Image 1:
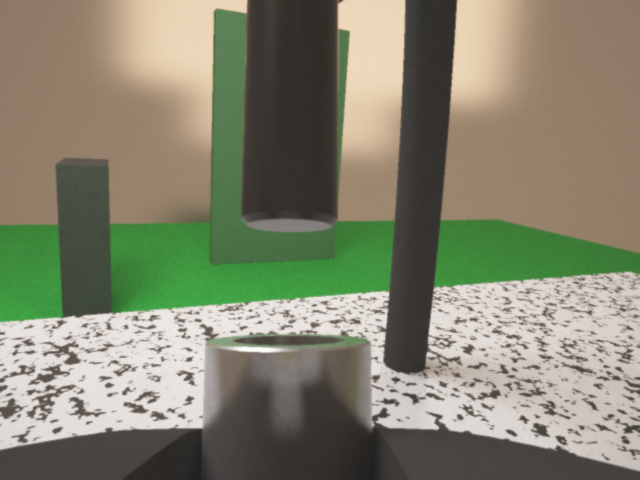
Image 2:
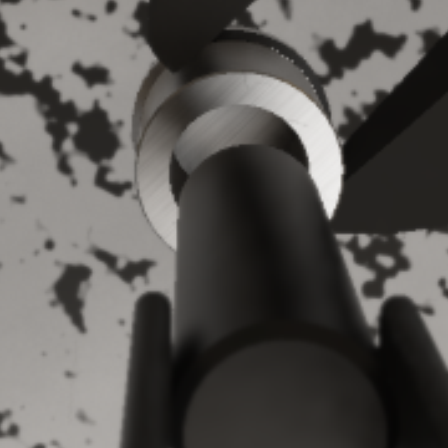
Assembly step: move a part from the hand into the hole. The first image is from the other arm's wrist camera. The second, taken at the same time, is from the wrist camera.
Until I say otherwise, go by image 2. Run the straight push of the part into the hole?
Yes. It's lined up and straight, so push it straight in.
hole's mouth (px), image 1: (288, 339)
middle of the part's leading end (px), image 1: (289, 226)
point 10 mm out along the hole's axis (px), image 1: (289, 283)
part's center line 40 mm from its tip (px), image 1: (292, 22)
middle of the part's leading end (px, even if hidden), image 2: (249, 212)
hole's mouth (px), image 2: (239, 173)
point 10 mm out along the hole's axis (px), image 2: (242, 192)
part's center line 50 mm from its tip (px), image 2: (275, 371)
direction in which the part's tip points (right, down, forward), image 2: [-0.01, -0.17, 0.99]
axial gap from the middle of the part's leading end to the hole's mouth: 20.5 mm
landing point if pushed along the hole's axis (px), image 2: (242, 171)
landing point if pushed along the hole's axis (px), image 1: (288, 340)
